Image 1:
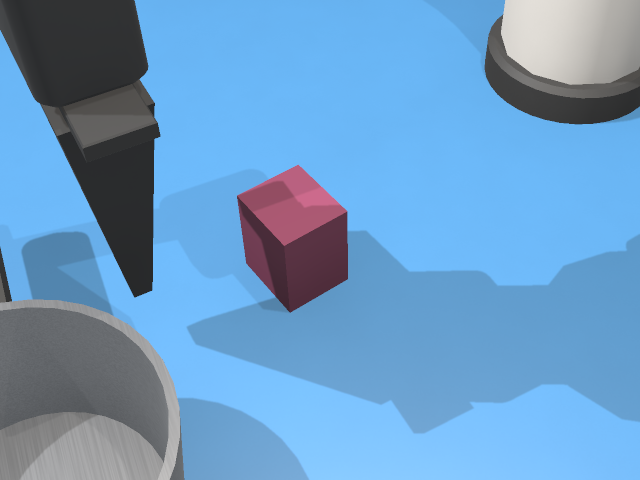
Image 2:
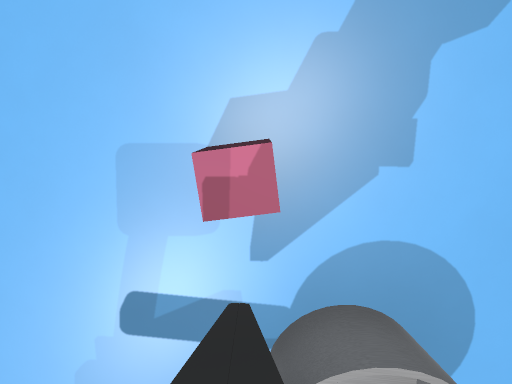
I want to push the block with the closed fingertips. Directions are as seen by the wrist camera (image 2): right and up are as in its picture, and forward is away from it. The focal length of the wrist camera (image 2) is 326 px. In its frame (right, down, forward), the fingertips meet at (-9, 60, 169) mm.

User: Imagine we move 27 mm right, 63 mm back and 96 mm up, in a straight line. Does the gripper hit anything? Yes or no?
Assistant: No

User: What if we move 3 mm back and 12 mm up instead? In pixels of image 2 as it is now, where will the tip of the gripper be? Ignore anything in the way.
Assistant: (239, 286)
